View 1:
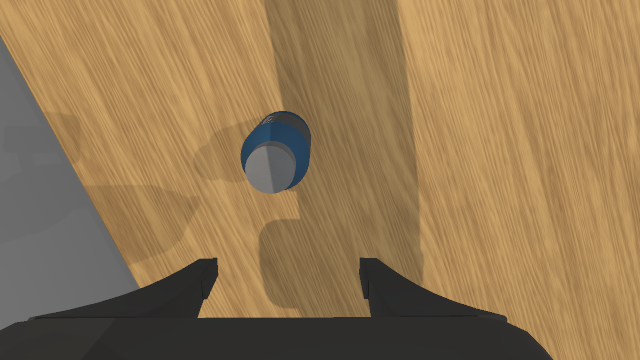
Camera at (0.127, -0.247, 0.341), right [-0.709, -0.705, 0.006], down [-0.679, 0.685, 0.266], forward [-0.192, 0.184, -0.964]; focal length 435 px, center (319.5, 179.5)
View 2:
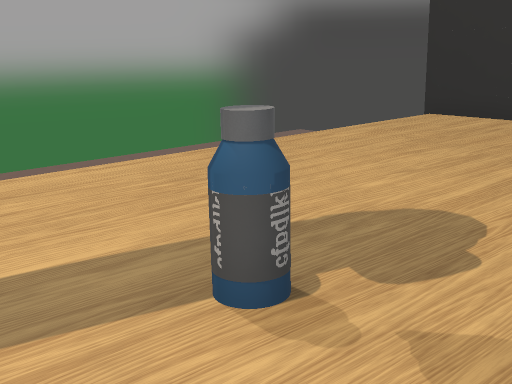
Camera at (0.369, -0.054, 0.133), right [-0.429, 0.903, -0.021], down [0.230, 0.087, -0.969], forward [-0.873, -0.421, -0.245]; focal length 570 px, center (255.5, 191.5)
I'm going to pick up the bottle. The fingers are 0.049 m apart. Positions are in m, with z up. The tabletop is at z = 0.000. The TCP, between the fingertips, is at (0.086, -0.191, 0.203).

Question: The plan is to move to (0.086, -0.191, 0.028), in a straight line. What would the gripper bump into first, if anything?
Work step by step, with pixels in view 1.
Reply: Path of the gripper's tip: (288, 265) to (303, 157)
Height above the table: 0.203 m to 0.028 m
After 0.102 m, a finger hits the bottle at (254, 188).
Answer: The bottle

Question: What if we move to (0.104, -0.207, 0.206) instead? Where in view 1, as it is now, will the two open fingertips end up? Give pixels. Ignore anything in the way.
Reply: (203, 202) and (354, 202)

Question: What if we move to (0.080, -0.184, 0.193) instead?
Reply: (224, 274) and (354, 274)

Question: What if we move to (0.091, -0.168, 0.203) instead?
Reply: (163, 300) and (301, 299)

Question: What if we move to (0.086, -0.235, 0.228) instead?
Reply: (303, 203) and (482, 203)

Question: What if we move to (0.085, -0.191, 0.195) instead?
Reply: (224, 257) and (358, 257)

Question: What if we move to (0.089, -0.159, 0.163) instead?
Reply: (183, 267) and (293, 266)

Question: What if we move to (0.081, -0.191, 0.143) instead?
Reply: (252, 215) and (354, 215)

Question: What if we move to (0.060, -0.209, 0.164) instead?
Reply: (307, 236) and (419, 236)
